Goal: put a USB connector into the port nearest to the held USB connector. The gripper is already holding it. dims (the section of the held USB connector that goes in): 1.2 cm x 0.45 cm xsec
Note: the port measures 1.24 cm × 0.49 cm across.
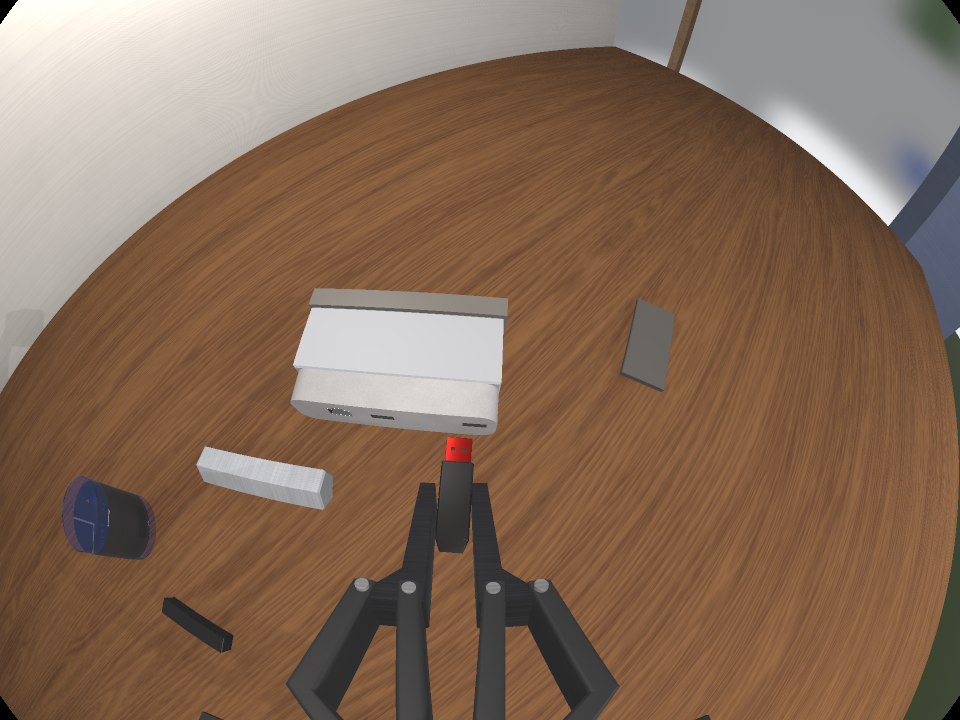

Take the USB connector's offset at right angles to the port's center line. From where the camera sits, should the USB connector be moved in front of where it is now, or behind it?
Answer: behind
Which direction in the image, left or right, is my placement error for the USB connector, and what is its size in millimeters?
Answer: Left, 6.7 mm
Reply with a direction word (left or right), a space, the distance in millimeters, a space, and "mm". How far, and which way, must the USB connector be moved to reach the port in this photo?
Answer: right 6.7 mm
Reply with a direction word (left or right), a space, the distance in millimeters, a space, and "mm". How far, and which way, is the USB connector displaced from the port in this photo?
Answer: left 6.7 mm
